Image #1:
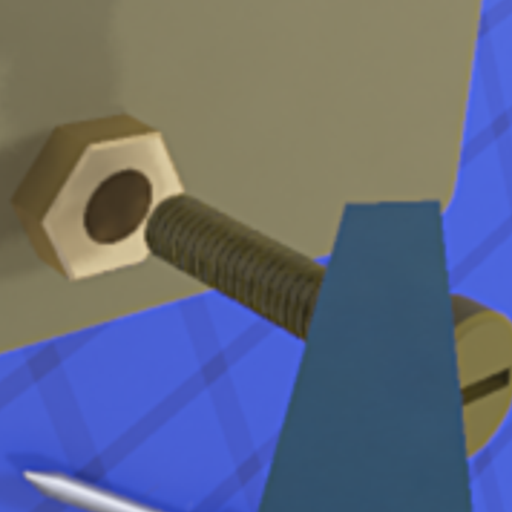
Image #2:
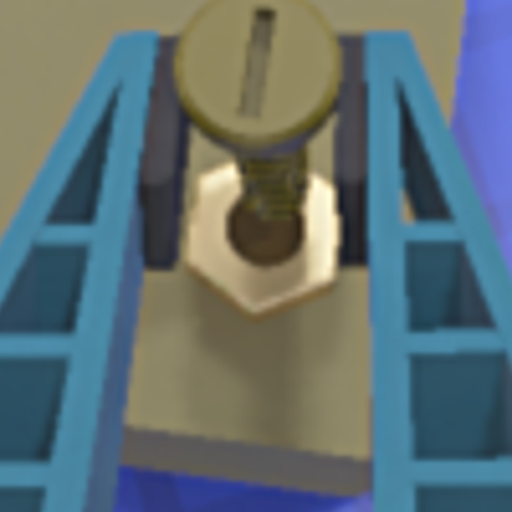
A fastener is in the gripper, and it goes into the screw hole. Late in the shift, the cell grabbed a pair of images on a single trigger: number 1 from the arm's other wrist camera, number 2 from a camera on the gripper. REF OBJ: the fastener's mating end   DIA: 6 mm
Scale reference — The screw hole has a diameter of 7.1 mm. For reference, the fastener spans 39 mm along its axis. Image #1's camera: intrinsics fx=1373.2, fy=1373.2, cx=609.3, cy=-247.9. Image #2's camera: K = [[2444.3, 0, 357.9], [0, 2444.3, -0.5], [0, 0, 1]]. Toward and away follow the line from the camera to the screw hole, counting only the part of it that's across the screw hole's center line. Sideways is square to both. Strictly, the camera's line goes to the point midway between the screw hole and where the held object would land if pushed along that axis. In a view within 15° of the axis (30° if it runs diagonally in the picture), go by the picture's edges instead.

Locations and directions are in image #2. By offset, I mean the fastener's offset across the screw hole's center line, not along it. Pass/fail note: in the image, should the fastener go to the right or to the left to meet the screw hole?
To the left
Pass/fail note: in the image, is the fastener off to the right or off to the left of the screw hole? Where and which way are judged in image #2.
Off to the right
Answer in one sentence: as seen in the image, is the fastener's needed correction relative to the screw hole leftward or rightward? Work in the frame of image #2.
Its needed correction is leftward.
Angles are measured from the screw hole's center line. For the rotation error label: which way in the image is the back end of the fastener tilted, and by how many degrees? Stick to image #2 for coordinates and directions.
Left, 2°
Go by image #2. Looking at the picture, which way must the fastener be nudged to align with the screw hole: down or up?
Down
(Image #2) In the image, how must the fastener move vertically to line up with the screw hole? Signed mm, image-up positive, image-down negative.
-2.4 mm
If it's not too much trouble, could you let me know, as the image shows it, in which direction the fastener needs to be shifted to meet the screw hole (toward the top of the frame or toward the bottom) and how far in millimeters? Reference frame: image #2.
Toward the bottom of the frame, 2.4 mm
